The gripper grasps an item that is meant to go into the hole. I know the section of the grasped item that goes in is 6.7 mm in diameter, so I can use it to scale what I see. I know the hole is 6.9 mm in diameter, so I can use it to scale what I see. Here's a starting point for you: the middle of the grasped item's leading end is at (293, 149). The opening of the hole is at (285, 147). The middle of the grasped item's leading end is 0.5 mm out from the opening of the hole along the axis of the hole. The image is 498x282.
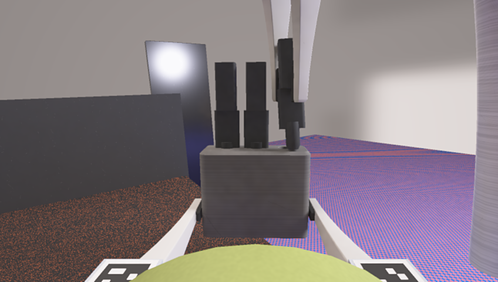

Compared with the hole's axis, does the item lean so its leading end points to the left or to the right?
right
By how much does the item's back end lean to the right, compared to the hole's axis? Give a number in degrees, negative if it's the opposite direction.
-4
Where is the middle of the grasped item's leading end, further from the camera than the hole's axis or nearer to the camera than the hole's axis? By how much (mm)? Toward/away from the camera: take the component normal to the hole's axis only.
Can't tell exactly from this view: probably between 14.0 mm nearer and 3.0 mm nearer. A closer look or another angle would help.
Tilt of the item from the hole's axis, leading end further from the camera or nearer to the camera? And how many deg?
nearer, 8°
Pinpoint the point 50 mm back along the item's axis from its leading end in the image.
(287, 41)
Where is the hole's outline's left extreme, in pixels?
(278, 147)
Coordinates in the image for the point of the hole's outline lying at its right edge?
(292, 147)
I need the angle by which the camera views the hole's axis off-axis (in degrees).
79°
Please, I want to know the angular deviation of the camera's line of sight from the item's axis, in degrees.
86°
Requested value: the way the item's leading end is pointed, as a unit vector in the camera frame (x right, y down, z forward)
[0.06, 1.00, 0.03]
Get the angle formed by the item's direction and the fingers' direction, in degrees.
9°
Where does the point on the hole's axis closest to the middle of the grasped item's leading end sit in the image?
(285, 146)
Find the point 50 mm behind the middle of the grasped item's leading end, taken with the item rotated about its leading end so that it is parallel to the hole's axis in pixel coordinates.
(296, 36)
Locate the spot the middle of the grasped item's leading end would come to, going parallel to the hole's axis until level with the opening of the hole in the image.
(293, 150)
